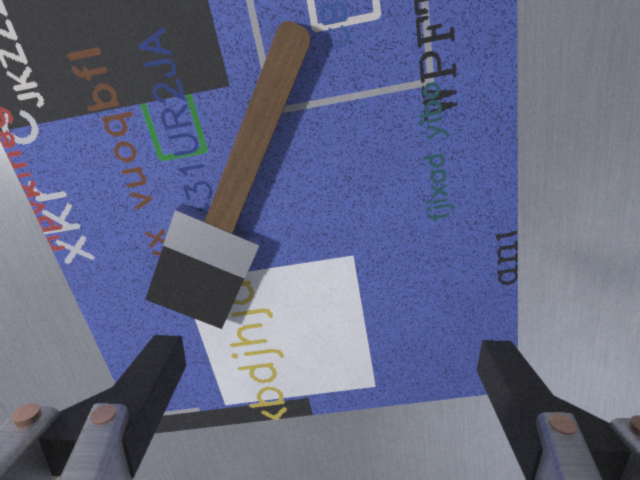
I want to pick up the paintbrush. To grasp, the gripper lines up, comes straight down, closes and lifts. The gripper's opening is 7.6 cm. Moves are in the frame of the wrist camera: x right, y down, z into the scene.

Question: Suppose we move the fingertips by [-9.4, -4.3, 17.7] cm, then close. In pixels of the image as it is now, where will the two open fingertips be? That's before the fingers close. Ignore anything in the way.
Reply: [127, 218] and [240, 219]

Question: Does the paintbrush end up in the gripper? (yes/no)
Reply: no
